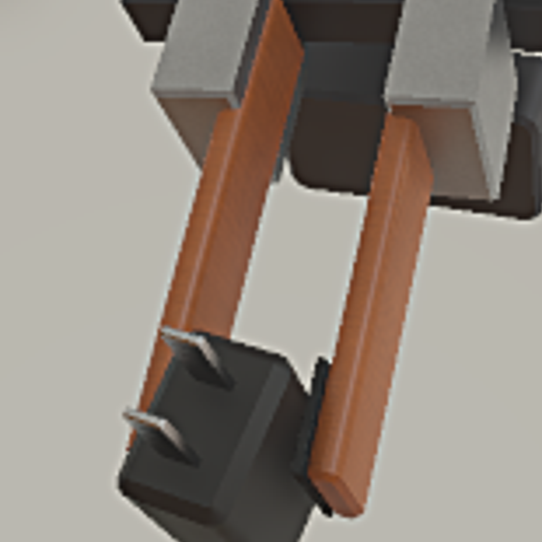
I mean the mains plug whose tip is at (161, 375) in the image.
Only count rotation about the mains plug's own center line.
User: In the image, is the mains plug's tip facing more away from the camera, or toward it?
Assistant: toward
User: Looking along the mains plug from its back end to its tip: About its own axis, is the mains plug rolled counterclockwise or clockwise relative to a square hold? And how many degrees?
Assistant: counterclockwise, 11°
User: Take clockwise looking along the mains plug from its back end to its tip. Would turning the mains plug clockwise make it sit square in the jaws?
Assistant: yes
